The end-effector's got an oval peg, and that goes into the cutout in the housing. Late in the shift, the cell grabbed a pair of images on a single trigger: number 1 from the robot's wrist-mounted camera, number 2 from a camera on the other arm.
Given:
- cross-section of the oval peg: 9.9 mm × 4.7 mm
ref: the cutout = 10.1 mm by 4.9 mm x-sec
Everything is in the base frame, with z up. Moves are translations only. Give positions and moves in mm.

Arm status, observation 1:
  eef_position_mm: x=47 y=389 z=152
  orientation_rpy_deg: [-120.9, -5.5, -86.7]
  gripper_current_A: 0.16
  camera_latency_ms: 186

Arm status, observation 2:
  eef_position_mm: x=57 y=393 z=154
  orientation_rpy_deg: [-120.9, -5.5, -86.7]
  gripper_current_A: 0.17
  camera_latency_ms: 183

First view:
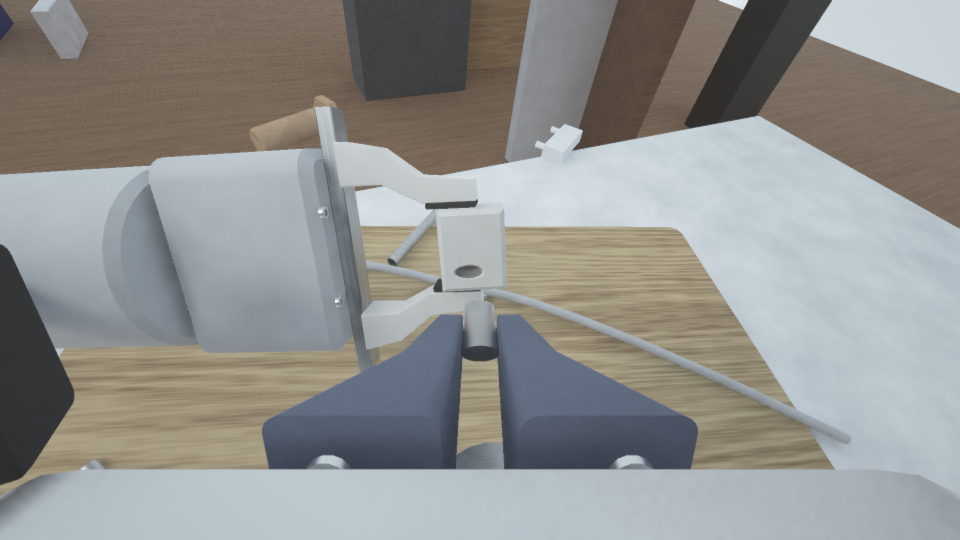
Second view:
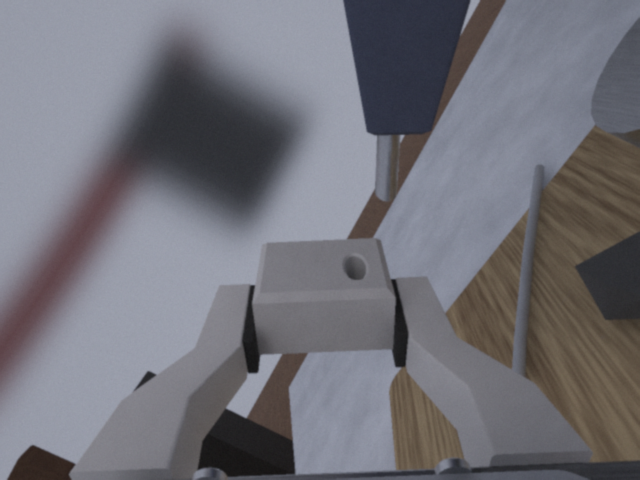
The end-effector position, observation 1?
x=47 y=389 z=152
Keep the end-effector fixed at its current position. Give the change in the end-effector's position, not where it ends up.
x=0 y=0 z=0
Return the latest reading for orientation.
[-120.9, -5.5, -86.7]
